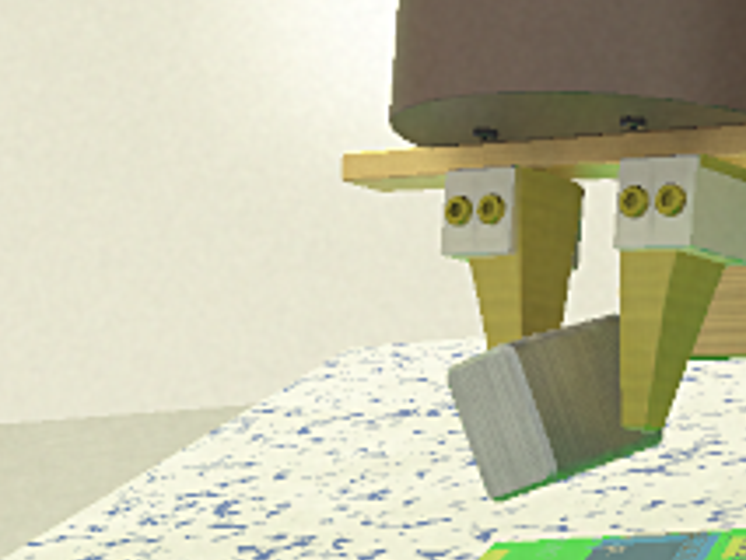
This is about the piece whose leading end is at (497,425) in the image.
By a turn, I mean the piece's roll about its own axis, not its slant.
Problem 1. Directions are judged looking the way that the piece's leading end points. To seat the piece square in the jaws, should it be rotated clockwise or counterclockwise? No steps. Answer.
Counterclockwise
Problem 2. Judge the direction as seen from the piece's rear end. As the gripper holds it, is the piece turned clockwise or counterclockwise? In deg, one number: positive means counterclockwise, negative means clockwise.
-18.1
